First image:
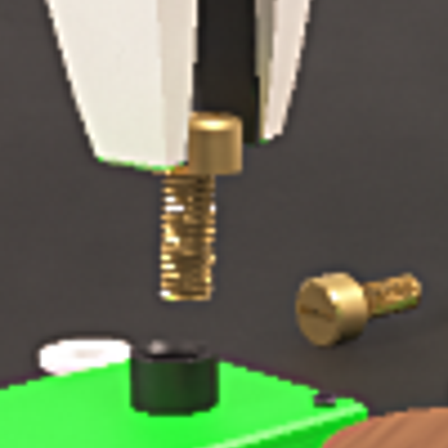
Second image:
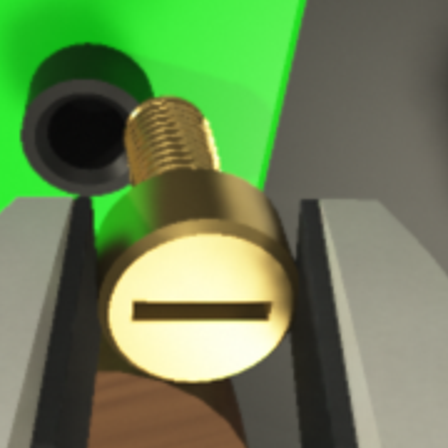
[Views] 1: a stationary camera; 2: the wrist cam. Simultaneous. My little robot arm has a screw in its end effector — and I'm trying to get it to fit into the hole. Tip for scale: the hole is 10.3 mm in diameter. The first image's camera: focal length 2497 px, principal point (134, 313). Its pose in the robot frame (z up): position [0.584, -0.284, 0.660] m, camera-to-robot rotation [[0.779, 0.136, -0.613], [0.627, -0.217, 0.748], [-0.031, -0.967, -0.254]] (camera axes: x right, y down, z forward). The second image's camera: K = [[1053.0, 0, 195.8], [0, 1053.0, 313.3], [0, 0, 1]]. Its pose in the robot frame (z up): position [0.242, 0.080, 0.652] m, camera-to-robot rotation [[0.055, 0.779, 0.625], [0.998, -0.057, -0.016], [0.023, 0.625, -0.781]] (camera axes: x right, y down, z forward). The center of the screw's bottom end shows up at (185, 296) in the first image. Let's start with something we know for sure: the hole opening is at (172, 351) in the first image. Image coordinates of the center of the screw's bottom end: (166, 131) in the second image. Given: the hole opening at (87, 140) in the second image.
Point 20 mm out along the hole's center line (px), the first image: (169, 246)
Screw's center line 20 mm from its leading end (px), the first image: (189, 191)
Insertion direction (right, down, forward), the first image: [0.03, 0.97, 0.25]
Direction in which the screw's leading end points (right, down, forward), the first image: [-0.03, 0.98, 0.19]
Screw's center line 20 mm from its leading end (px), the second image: (185, 226)
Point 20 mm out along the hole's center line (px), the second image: (76, 229)
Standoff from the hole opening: 8 mm
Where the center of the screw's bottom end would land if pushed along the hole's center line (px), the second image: (166, 101)
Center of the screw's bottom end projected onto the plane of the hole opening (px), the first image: (186, 335)
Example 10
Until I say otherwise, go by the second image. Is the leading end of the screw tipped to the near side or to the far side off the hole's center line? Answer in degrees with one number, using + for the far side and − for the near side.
+1
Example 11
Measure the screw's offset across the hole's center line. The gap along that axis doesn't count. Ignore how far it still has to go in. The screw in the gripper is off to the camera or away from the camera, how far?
To the camera, 6 mm.
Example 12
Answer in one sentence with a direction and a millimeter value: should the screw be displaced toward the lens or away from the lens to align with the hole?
It should be displaced 6 mm away from the lens.
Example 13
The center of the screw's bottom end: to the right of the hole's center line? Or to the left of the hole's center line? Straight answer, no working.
Right
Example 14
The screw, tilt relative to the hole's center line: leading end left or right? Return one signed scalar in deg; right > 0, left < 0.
-5
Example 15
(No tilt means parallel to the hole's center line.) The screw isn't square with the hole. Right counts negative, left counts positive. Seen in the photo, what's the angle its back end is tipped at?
-5°
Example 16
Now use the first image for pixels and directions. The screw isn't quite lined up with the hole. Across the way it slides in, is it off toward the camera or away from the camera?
away
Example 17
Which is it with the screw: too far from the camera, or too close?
Too far from the camera, 11 mm.
